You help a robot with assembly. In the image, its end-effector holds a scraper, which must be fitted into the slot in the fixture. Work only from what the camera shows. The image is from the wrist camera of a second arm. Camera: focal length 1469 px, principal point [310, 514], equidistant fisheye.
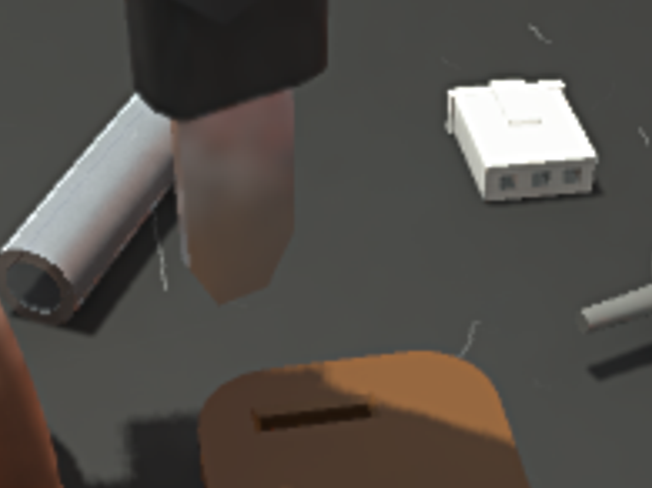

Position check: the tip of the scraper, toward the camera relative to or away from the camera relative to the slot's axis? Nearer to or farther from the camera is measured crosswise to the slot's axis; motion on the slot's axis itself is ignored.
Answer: Toward

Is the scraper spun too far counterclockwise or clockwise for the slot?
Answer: Counterclockwise

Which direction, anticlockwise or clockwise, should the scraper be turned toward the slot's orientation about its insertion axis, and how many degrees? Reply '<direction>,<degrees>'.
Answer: clockwise,20

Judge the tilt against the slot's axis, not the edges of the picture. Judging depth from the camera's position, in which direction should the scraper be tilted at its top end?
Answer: Away from the camera's position

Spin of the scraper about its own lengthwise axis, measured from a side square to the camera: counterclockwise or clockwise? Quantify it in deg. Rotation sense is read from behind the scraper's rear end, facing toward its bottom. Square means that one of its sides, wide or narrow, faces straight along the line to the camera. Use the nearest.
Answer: Counterclockwise, 26°
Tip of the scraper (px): [241, 294]
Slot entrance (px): [315, 412]
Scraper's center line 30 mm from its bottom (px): [231, 91]
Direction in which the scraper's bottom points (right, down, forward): [0.00, 0.63, 0.78]
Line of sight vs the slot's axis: 45°

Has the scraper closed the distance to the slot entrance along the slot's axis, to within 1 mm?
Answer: No
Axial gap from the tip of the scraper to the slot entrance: 22 mm
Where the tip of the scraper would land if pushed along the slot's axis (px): [249, 422]
